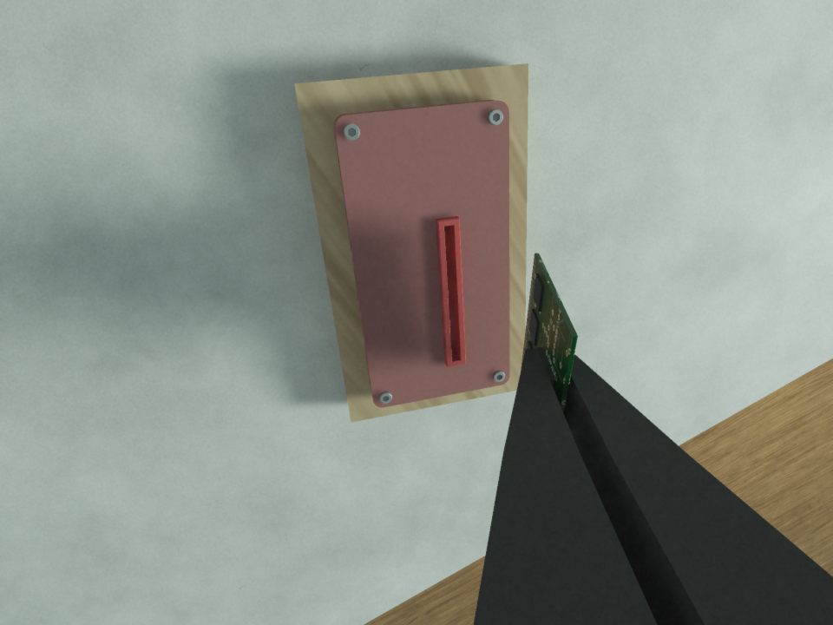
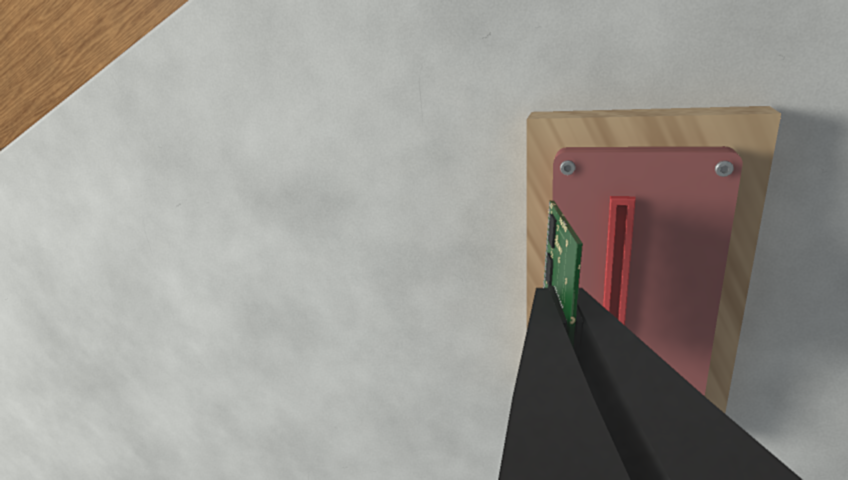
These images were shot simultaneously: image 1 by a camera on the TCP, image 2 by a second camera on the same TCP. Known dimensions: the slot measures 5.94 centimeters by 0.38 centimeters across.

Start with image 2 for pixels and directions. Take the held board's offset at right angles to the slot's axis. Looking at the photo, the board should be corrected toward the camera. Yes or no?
No
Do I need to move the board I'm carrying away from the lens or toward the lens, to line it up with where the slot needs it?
I need to move it away from the lens.
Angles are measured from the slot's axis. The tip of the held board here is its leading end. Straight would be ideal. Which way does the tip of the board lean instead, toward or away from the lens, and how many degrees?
Away from the lens, 7.1°
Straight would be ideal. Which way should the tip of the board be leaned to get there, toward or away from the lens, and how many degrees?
Toward the lens, 7.1°
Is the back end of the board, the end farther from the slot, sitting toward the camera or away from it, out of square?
Toward the camera
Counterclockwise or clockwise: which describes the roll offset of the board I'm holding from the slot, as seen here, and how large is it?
Clockwise, 3.1°.
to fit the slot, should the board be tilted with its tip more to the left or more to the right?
right
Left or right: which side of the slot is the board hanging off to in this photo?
left
